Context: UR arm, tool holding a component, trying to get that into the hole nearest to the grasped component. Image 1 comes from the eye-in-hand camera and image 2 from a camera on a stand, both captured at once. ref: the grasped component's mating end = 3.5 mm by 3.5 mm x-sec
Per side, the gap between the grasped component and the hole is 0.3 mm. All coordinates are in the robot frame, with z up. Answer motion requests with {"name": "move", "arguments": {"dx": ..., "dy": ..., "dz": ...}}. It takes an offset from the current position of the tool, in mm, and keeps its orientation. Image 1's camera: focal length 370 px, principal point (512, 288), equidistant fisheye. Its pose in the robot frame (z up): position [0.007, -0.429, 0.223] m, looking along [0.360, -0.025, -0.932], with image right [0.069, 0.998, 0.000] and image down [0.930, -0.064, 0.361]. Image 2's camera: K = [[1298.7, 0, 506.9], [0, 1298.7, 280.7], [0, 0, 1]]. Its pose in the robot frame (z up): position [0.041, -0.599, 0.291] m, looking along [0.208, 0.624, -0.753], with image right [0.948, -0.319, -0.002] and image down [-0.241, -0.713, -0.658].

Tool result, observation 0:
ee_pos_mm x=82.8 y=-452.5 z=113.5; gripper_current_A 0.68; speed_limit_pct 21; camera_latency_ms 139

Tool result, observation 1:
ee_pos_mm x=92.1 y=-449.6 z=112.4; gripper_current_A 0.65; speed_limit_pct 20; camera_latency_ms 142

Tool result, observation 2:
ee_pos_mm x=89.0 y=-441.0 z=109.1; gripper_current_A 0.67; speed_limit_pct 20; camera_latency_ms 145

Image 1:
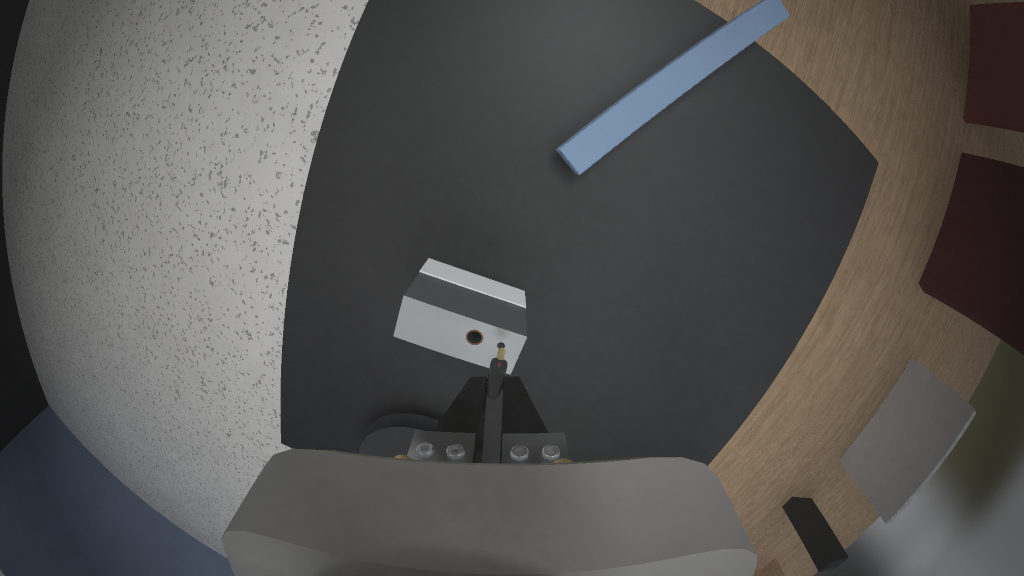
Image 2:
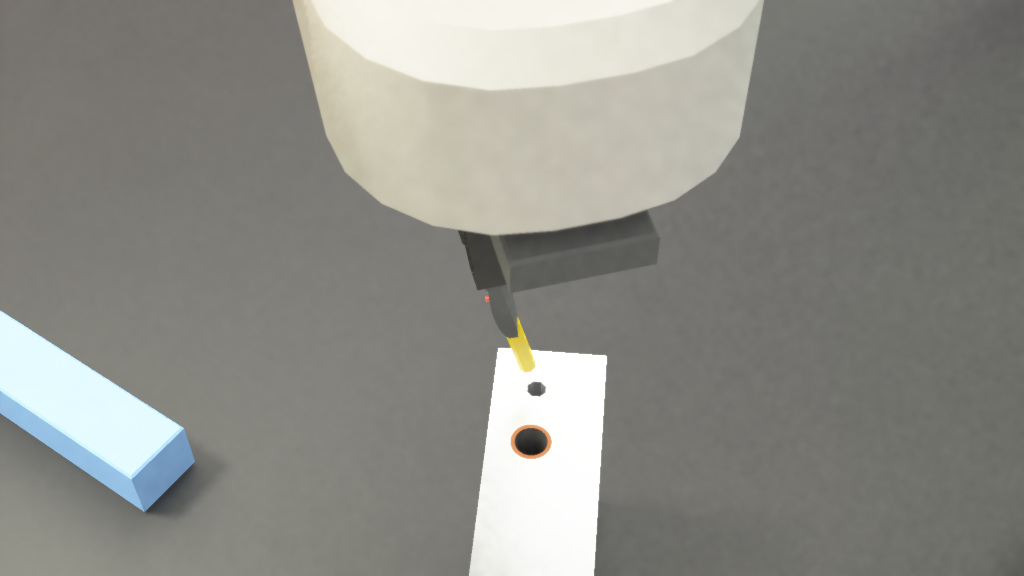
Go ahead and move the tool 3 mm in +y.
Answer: {"name": "move", "arguments": {"dx": 0.0, "dy": 3.0, "dz": 0.0}}
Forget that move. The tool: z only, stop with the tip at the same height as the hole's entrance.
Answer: {"name": "move", "arguments": {"dx": 0.0, "dy": 0.0, "dz": -8.0}}
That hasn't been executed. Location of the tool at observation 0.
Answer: x=82.8 y=-452.5 z=113.5
